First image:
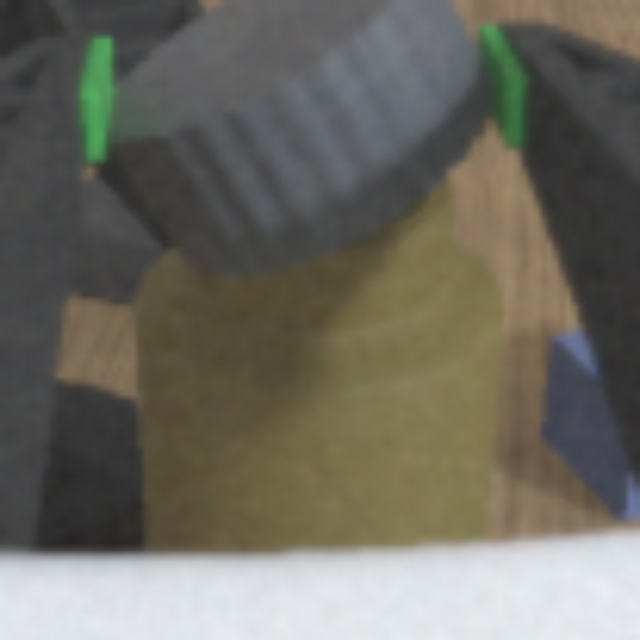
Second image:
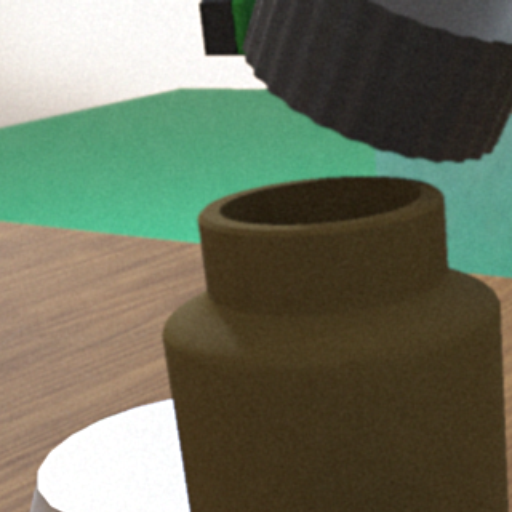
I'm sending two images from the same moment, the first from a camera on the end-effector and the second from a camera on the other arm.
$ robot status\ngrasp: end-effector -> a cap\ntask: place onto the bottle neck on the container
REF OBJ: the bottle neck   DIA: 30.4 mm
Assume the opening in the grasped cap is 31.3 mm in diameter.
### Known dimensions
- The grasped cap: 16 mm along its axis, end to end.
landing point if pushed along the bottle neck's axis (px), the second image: [379, 171]
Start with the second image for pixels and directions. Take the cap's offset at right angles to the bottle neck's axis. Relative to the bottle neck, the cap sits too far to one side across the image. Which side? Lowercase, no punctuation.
right
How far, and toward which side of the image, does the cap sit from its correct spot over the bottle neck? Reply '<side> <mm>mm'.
right 7.8mm
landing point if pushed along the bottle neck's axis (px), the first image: [335, 258]
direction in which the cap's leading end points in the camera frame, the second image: [-0.33, 0.73, 0.59]
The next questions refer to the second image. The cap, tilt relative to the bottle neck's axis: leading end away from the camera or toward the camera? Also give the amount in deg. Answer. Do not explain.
away, 16 degrees
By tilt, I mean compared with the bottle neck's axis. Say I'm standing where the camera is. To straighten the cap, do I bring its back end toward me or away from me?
Away
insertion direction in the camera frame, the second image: [0.08, 0.91, 0.41]
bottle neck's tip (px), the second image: [320, 200]
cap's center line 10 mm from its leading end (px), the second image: [399, 18]
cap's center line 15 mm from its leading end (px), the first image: [262, 40]
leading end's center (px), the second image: [373, 91]
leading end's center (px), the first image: [336, 166]
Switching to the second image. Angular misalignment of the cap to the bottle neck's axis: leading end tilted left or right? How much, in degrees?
left, 23 degrees
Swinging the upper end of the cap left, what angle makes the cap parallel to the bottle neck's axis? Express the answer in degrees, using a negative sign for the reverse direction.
23
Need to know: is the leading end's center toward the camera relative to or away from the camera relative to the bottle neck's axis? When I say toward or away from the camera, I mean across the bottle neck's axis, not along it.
away
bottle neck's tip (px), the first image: [320, 186]
